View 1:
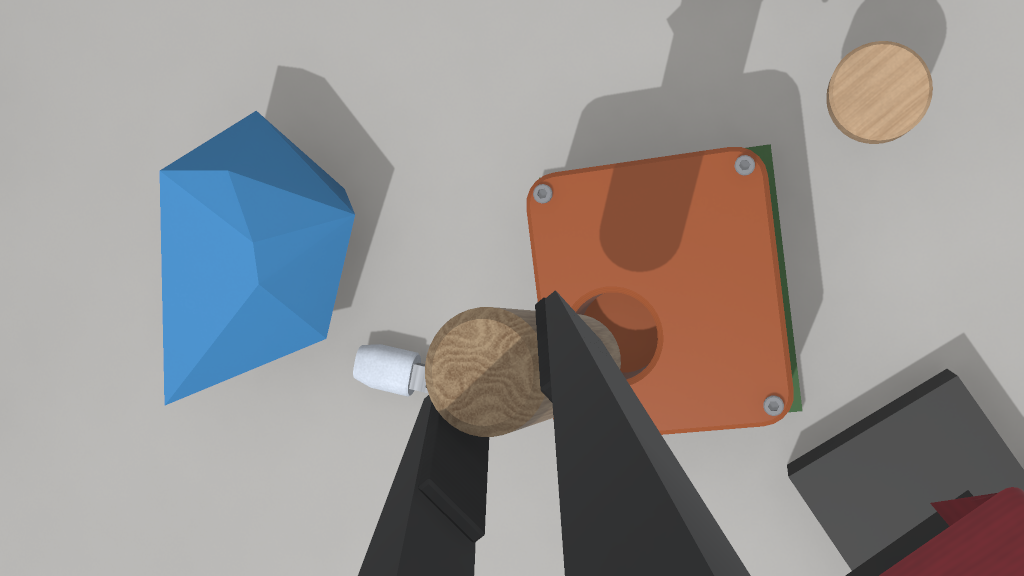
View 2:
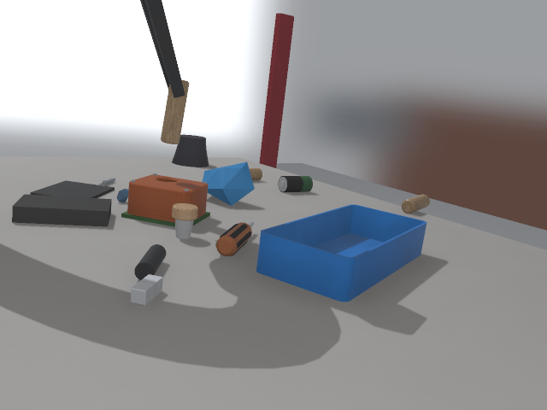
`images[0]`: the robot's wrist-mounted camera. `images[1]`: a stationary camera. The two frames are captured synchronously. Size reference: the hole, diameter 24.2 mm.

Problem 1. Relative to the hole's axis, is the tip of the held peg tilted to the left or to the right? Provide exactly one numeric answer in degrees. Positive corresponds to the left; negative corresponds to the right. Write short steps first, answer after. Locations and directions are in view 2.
Tip at [169, 142]
50 mm back along its center line: [176, 99]
If it were straight, that would be at [172, 98]
The difference has a component of 4.1 px to the right
At about 0.9 px/mm, that's 4.1 / 0.9 = 4.6 mm
Its tail end leans asin(4.6 / 50) = 5° that way, so its tip points to the left
Final answer: 5
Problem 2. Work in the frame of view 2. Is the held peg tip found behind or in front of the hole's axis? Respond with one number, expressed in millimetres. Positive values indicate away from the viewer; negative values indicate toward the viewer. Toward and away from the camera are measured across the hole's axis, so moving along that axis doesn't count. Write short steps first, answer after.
Tip at [169, 142], hole at [167, 179]
Gap along the axis ≈ 42.6 mm
Pushed straight in, it lands at [166, 179]
Its miss has a component of 0.5 px away from the viewer
Scale that way ≈ 0.17 px/mm
Offset = 0.5 / 0.17 = 2.9 mm
Final answer: 2.9
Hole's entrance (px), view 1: [612, 337]
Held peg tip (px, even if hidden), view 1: [576, 360]
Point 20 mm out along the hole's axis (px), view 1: [601, 344]
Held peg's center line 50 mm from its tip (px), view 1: [518, 367]
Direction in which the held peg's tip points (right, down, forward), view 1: [0.27, 0.04, 0.96]
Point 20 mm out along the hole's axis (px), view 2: [168, 162]
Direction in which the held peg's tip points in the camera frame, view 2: [-0.21, 0.96, 0.21]
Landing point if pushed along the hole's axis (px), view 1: [603, 343]
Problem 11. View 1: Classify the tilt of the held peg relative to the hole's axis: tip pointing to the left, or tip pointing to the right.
Right
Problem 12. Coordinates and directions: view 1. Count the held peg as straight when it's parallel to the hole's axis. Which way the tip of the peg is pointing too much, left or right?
It points too much to the right.
